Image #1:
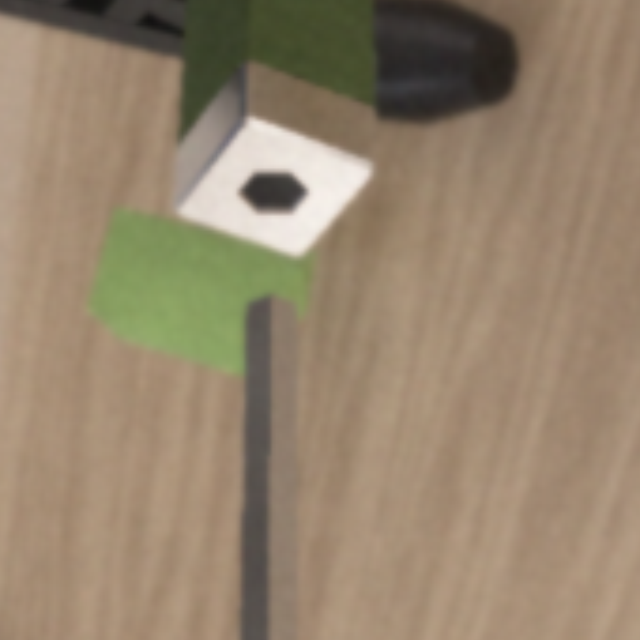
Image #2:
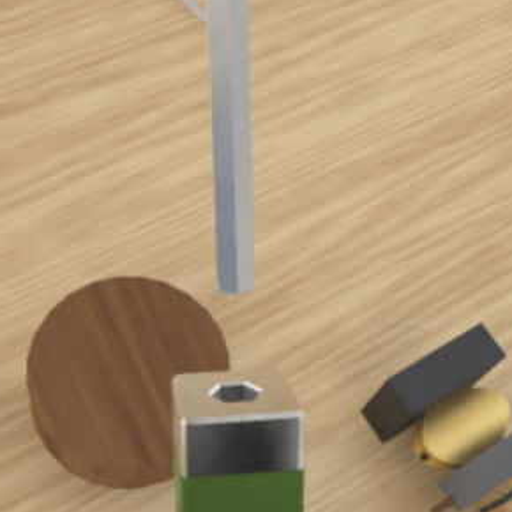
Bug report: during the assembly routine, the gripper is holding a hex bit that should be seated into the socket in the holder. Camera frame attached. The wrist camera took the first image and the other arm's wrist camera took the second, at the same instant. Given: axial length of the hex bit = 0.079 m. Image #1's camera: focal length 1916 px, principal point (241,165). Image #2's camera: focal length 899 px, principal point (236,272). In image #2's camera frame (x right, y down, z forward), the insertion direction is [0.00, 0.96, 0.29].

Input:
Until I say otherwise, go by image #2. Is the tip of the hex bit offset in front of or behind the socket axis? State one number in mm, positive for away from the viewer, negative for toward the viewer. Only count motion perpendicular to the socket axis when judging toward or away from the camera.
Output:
0.0

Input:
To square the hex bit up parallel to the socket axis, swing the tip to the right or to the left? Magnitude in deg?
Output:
Left, 1 degree

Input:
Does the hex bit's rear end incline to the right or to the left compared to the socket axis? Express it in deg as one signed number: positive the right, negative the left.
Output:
-1

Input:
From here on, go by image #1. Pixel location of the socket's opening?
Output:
(273,193)

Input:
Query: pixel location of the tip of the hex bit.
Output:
(271,309)

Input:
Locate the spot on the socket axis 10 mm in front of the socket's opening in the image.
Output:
(271,313)

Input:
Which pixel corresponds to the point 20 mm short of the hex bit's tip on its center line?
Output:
(269,590)

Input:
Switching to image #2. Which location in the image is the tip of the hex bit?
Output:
(235,289)

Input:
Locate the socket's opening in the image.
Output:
(235,391)

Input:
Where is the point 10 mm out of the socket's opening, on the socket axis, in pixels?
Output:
(235,285)

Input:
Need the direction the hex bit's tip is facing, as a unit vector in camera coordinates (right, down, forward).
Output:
[0.03, 0.95, 0.30]

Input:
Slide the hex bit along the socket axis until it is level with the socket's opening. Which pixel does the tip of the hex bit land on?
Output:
(235,391)

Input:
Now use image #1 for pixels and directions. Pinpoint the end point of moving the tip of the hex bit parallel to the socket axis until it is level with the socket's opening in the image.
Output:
(273,193)
